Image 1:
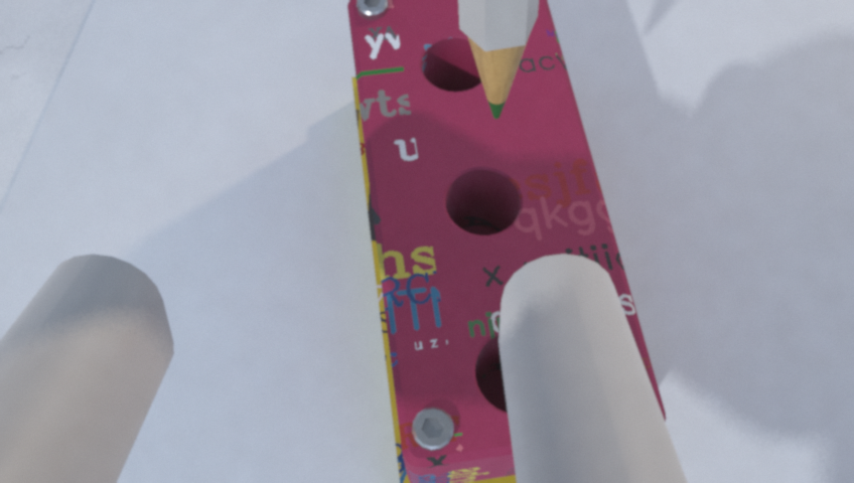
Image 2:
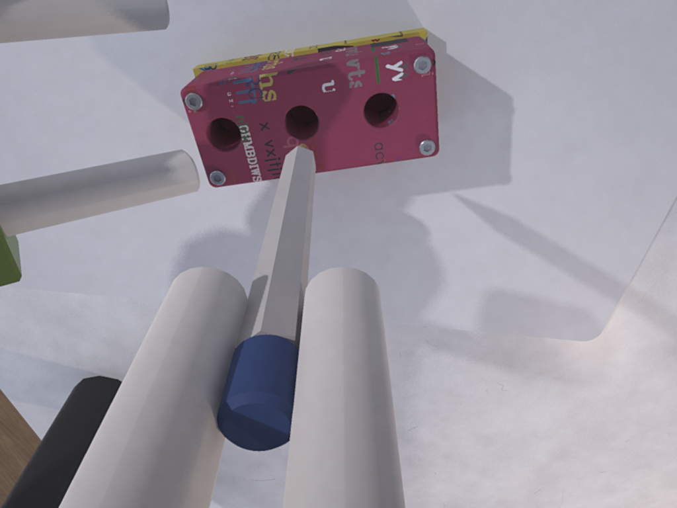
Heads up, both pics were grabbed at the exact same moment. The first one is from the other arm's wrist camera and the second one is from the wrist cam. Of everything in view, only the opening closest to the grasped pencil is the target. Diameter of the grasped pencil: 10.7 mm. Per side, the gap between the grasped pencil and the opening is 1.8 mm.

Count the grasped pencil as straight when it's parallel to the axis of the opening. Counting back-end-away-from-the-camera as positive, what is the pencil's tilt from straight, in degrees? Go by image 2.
-4 degrees
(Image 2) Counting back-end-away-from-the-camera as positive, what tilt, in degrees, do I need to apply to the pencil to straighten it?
4 degrees
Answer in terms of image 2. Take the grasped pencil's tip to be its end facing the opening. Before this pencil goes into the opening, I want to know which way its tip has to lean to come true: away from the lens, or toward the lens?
Toward the lens
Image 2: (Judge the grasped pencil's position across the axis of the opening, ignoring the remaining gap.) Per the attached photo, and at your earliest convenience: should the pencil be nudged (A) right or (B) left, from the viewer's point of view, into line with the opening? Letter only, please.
B
